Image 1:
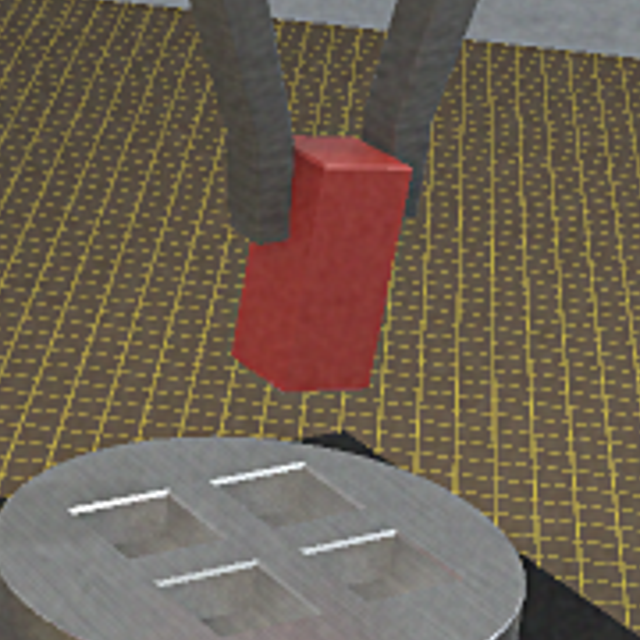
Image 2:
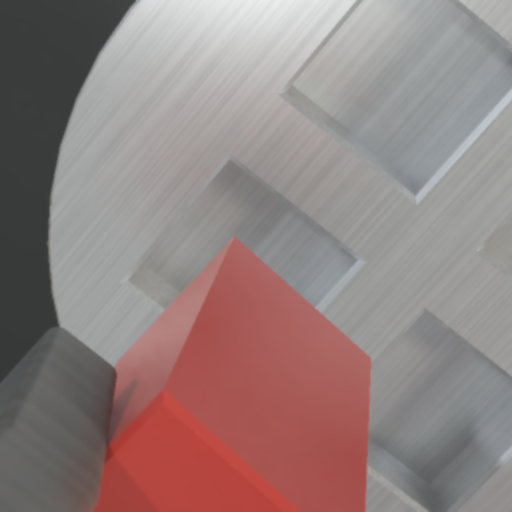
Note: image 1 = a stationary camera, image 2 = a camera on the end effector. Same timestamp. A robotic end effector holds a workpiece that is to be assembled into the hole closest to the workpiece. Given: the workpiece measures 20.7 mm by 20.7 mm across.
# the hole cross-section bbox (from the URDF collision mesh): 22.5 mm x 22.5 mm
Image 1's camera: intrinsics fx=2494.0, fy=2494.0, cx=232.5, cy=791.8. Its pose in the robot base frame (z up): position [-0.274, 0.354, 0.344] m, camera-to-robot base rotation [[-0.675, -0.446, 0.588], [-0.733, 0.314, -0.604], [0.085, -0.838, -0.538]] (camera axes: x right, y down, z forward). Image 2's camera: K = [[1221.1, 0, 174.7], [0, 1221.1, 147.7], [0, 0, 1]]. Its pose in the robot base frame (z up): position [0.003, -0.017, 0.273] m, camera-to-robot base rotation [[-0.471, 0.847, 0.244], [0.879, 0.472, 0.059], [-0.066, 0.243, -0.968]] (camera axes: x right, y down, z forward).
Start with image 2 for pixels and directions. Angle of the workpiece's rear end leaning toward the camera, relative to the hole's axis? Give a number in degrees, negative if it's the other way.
3

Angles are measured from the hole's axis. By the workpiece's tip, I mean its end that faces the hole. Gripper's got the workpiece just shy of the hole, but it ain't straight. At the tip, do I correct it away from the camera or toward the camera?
Toward

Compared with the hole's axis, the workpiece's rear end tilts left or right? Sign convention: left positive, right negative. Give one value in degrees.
6

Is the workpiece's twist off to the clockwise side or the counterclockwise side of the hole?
clockwise

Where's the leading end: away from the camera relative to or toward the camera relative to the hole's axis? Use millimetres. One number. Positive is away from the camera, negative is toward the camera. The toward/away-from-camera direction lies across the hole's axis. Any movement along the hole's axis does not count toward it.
0

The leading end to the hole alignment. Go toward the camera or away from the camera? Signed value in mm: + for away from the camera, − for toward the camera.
0
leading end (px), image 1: [298, 374]
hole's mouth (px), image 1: [288, 494]
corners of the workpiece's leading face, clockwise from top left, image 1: [235, 359], [312, 357], [363, 390], [284, 393]
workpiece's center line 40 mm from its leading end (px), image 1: [334, 182]
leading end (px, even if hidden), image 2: [243, 356]
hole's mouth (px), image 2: [241, 272]
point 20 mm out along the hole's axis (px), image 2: [239, 328]
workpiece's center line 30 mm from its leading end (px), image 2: [205, 473]
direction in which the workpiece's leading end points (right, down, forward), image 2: [0.17, -0.19, 0.97]
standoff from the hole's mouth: 27 mm
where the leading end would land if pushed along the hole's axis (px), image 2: [245, 275]
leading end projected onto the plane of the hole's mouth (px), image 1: [286, 494]
